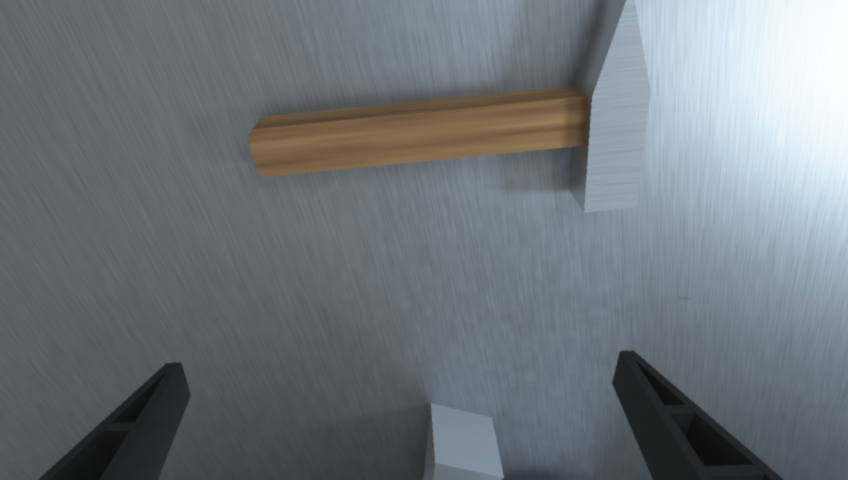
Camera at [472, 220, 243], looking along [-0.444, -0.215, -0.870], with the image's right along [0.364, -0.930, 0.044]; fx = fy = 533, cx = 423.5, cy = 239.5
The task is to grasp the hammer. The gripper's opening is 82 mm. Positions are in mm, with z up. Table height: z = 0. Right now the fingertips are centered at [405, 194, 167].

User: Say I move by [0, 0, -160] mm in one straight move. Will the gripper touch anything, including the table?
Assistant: Yes.

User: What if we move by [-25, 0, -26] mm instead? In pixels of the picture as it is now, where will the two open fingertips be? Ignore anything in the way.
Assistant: [204, 375] and [529, 367]

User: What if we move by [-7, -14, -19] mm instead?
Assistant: [269, 358] and [620, 348]

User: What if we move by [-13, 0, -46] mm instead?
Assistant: [236, 291] and [533, 285]

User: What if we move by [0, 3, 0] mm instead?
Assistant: [171, 375] and [604, 364]
